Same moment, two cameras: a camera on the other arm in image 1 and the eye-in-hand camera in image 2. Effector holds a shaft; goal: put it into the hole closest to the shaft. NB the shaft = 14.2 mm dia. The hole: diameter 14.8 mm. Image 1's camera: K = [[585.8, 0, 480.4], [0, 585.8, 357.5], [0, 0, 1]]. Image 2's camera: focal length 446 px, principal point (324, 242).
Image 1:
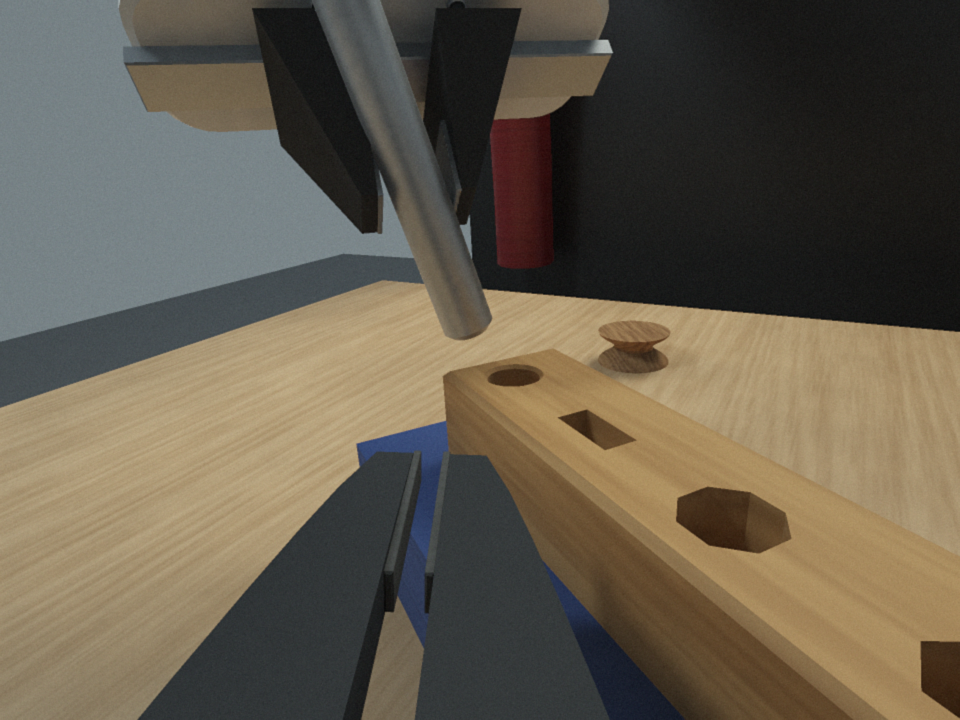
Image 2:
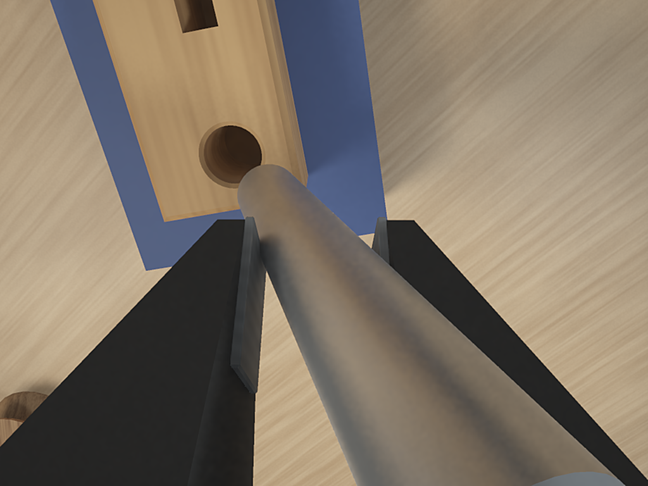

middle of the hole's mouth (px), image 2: (232, 155)
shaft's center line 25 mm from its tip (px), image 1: (439, 248)
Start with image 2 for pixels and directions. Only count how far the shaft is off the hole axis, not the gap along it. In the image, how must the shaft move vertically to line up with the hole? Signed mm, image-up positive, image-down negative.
+6.4 mm
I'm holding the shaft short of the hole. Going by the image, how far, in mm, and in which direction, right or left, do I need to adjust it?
10.1 mm, left
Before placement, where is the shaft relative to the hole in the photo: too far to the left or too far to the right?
It's too far to the right.
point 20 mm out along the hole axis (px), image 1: (511, 306)
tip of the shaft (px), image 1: (470, 331)
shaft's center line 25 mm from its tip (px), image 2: (290, 226)
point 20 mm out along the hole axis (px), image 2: (213, 173)
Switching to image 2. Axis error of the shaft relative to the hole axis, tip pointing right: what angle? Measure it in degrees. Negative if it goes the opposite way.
-17
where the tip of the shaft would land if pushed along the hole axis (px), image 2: (273, 180)
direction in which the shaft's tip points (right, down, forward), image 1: [0.32, 0.86, 0.40]
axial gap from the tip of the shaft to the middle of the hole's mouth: 12.2 mm
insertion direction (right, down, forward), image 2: [0.00, -0.36, 0.93]
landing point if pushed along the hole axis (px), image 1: (473, 372)
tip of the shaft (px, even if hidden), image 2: (267, 193)
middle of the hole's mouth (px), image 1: (513, 374)
